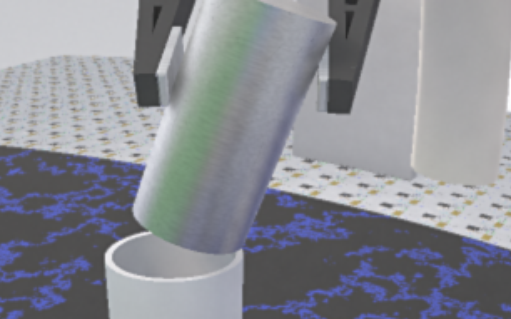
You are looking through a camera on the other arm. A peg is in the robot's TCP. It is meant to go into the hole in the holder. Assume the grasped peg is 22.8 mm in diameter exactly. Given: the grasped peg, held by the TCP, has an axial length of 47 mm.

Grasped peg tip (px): [189, 223]
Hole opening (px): [173, 253]
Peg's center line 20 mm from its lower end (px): [222, 132]
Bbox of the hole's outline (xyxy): [111, 231, 236, 278]
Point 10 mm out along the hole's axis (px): [172, 207]
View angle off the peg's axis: 66.4 degrees
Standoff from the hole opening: 8 mm
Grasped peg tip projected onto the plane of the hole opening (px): [189, 258]
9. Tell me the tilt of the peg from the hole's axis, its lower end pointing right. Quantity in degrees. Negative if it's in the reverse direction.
-19.0
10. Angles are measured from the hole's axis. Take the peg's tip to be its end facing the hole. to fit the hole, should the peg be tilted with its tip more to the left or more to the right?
right
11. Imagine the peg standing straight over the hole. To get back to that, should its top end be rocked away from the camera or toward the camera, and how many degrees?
Away from the camera, 4.8 degrees.
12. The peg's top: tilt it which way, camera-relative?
Away from the camera.
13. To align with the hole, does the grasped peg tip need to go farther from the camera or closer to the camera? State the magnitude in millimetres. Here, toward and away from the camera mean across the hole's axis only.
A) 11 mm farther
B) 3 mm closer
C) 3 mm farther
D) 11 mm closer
C
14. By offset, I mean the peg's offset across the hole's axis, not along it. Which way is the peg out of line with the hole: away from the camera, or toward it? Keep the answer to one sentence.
It is out of line toward the camera.
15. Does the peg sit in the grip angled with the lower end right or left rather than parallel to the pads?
Left
